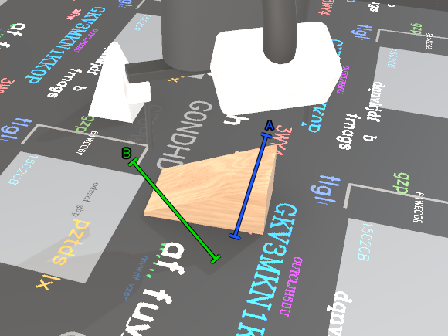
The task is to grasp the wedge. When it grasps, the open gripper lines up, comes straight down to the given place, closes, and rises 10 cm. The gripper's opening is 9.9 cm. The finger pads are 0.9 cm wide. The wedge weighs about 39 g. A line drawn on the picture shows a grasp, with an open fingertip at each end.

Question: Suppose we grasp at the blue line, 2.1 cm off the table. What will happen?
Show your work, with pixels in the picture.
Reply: Open fingertips: [234, 236] and [266, 135]
Way in: clear.
The fingers overlap it by 1.3 cm from their tips.
Width at the pads: 4.3 cm
Once gripped, the pads press on it head-on.
Weight: about 39 g
Center of mass: [226, 189], 1.5 cm horizontally from the middle of where it's gripped
The pads can hold that.
Answer: It's held firmly, and lifts cleanly.
